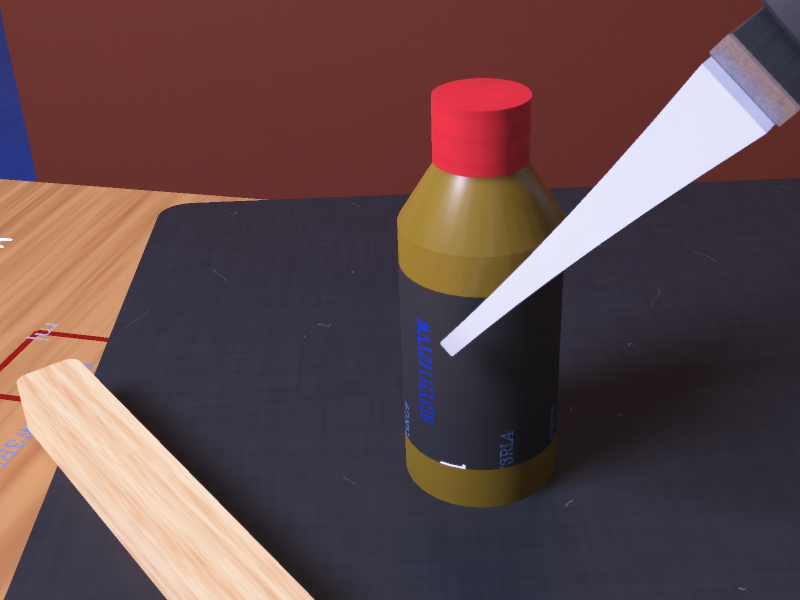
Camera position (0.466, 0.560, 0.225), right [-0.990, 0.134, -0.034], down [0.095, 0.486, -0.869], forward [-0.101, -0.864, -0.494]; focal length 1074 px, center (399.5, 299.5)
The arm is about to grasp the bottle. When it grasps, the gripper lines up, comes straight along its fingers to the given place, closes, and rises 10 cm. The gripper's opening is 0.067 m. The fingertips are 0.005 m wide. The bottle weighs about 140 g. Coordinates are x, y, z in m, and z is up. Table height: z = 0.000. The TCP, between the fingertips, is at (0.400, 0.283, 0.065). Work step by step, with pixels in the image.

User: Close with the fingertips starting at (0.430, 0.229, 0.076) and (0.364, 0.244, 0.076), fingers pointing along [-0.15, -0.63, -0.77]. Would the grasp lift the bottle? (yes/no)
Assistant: Open fingertips: (388, 196) and (588, 198)
Their height above the table: 0.076 m
Way in: clear.
The fingers overlap it by 0.069 m from their tips.
Width at the pads: 0.022 m
Once gripped, the pads press on it head-on.
Weight: about 140 g
Center of mass: (480, 319)
The pads can hold that.
Answer: yes
